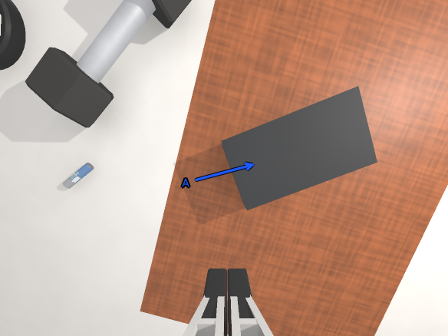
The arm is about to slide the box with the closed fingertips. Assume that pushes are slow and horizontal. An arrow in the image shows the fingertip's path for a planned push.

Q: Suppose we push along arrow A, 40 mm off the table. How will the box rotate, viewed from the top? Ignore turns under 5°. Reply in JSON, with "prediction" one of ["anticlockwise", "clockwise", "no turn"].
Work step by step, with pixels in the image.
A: The push goes from (196, 179) to (252, 164).
In the image, it goes mostly right.
The center of mass is at (292, 153). Projected to the push's height, it's at (296, 152).
The push's line passes through the center of mass.
Pushing right, through the center of mass, slides it with almost no turn.
Answer: {"prediction": "no turn"}
